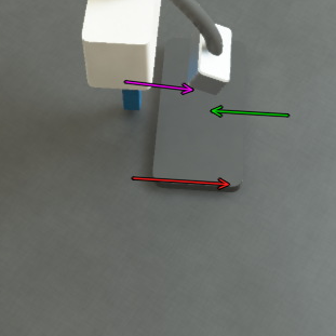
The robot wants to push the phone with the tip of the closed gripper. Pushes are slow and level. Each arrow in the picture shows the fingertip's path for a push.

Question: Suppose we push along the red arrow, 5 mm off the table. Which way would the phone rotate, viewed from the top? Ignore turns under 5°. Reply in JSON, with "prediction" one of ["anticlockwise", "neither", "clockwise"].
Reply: {"prediction": "anticlockwise"}

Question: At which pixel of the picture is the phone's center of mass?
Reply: (201, 110)

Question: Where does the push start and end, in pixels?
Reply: From (133, 178) to (228, 184)
